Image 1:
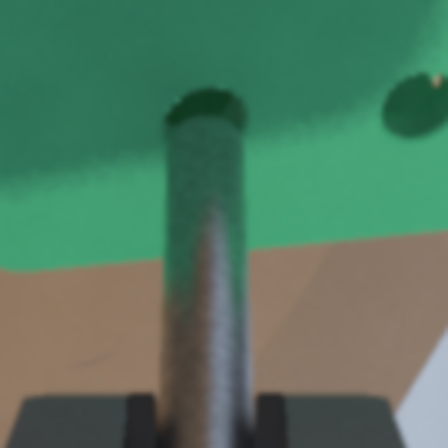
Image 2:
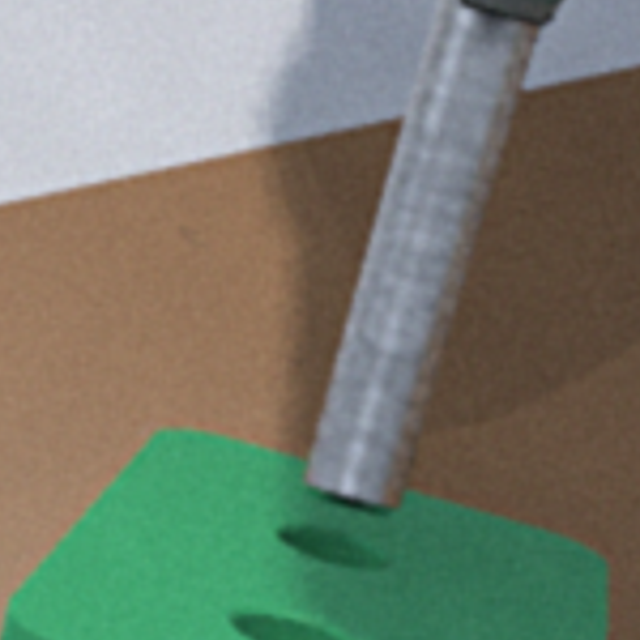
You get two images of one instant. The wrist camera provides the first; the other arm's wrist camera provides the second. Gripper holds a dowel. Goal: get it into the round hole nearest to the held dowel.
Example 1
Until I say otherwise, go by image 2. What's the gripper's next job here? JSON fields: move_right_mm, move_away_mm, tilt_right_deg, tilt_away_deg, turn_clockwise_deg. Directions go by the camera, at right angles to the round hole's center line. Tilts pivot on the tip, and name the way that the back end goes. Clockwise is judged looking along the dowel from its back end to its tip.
{"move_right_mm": -0.2, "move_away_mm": -0.6, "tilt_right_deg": 1, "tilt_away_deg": -14, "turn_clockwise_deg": 0}
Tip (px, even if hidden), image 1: (205, 141)
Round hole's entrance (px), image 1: (205, 124)
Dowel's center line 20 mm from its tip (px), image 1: (205, 306)
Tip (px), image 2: (347, 507)
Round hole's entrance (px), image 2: (333, 546)
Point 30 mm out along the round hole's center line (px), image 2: (469, 86)
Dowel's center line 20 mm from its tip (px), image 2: (434, 203)
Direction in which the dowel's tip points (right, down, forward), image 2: [-0.26, 0.96, 0.11]
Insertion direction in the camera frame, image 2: [-0.23, 0.91, 0.34]
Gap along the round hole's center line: 2.6 mm
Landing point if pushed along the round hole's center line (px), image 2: (336, 544)
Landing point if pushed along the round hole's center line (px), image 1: (198, 123)
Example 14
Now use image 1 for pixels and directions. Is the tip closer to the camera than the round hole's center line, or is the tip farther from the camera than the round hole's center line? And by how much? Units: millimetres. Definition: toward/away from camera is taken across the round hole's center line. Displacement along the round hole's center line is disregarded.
0.4 mm closer
